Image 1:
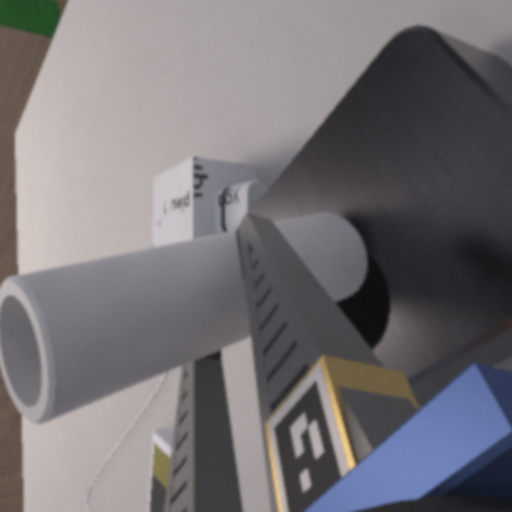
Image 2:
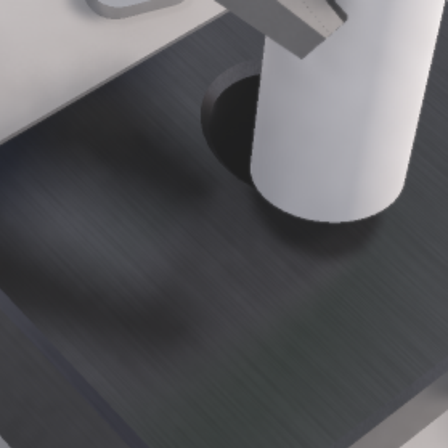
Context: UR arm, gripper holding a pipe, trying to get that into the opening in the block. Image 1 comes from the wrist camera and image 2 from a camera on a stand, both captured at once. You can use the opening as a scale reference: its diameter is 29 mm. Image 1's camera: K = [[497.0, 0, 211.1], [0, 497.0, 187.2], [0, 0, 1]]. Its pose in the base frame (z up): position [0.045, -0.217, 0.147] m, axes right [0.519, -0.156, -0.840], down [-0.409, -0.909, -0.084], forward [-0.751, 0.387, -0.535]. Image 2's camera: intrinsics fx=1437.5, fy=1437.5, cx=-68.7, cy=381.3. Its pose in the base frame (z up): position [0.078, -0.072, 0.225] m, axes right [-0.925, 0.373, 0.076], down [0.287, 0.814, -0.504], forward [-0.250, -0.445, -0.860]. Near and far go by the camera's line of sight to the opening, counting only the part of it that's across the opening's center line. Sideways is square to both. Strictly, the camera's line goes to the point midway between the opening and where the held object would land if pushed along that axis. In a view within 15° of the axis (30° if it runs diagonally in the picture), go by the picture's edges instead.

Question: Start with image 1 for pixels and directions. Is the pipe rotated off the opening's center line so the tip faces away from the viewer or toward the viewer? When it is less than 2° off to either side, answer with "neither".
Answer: away
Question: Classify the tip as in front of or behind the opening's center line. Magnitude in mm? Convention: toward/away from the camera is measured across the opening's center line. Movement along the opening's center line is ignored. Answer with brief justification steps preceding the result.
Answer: Image 1: tip at (327, 255), opening at (342, 298)
Image 2: tip at (326, 170), opening at (293, 127)
Let g be the gap along the axis, d the offset away from image 1's camera, and s the offset downward in image 1
s ≈ -12.2 mm
In image 1 it looks 2.9 mm out along the axis: 0.68 g + 0.73 d + 0.04 s = 2.9
In image 2 it looks 8.1 mm across the axis (right is positive): 0.85 d - 0.53 s = 8.1
Solving: g = 2.9 mm, d = 1.9 mm
Answer: behind, 1.9 mm
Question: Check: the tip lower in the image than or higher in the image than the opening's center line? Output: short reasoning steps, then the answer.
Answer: Tip at (327, 255), opening at (342, 298)
Gap along the axis ≈ 3.1 mm
Pushed straight in, it lands at (335, 255)
Its miss has a component of 42.5 px toward the top of the picture
Scale that way ≈ 3.47 px/mm
Offset = 42.5 / 3.47 = 12.2 mm
Answer: higher
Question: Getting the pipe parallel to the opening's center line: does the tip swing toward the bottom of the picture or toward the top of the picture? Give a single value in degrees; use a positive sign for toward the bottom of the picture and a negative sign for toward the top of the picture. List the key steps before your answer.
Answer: Tip at (327, 255)
50 mm back along its center line: (198, 295)
If it were straight, that would be at (178, 253)
The difference has a component of 42.4 px toward the bottom of the picture
At about 4.35 px/mm, that's 42.4 / 4.35 = 9.7 mm
Its rear end leans asin(9.7 / 50) = 11° that way, so its tip points toward the top of the picture
Answer: 11
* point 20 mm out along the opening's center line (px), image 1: (290, 300)
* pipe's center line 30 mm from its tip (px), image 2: (352, 22)
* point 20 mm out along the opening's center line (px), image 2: (328, 47)
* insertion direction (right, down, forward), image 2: [-0.08, 0.50, 0.86]
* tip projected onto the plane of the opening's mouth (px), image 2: (321, 182)
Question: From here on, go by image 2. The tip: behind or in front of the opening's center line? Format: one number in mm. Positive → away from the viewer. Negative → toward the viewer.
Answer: -9.2
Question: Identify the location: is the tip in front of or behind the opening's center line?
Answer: in front
